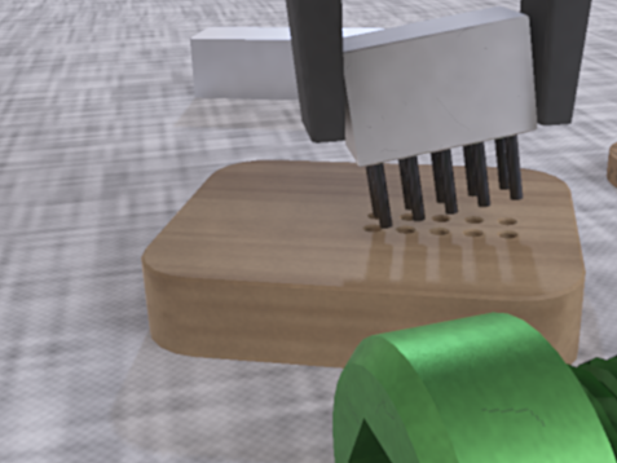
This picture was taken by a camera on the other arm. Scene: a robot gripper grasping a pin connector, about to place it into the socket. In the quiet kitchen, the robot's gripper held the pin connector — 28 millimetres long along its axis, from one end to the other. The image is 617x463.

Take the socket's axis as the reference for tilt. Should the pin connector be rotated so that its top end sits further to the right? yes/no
yes
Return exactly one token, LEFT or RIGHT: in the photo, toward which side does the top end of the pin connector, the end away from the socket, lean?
LEFT
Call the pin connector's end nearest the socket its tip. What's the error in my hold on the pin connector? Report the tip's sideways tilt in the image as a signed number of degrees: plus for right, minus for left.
8°
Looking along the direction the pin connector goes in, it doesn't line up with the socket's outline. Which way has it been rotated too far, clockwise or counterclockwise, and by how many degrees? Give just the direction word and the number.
counterclockwise 19
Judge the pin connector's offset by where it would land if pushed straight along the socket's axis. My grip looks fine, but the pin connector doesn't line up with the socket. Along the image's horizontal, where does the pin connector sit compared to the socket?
To the right of it.
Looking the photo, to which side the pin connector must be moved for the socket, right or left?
Left
